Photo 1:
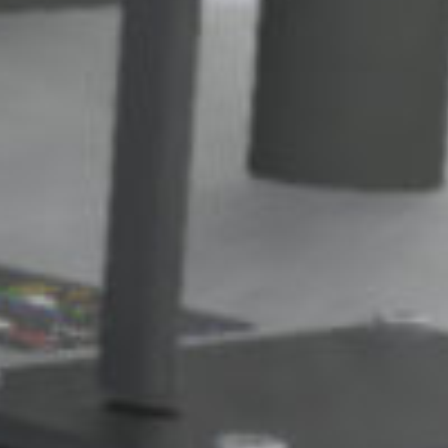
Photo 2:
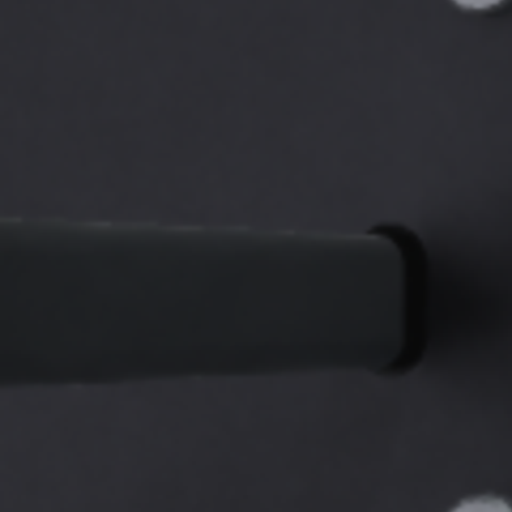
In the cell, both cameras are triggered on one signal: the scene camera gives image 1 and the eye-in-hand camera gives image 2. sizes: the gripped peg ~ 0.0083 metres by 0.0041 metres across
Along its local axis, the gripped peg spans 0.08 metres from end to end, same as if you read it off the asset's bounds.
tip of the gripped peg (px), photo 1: [135, 390]
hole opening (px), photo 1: [135, 408]
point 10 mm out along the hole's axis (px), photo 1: [142, 298]
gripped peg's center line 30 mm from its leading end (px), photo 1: [158, 57]
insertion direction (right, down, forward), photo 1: [-0.08, 0.99, 0.11]
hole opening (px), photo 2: [389, 300]
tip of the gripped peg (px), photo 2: [376, 302]
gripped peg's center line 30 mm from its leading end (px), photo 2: [72, 303]
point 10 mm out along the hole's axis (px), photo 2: [303, 300]
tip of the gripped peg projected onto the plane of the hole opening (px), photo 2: [390, 302]
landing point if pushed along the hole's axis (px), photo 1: [134, 408]
